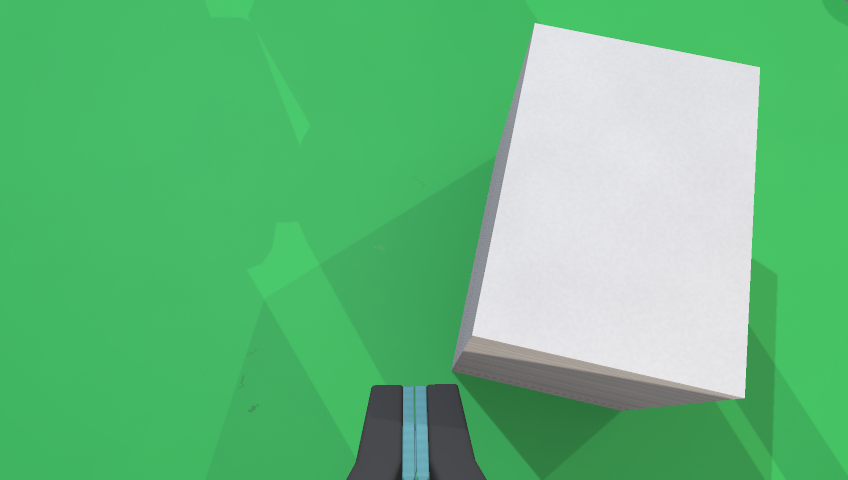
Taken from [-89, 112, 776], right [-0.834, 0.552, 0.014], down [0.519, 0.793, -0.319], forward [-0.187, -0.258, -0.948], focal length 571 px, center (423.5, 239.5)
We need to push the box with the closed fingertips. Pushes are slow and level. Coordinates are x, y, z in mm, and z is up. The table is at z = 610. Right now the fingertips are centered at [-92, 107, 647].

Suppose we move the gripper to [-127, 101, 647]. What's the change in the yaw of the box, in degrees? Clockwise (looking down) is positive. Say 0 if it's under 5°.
0

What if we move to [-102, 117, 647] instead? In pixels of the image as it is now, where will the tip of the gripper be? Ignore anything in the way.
[480, 415]

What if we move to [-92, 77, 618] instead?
[356, 314]

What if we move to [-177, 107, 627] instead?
[670, 230]

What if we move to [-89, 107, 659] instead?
[400, 408]

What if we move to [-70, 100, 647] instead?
[307, 432]
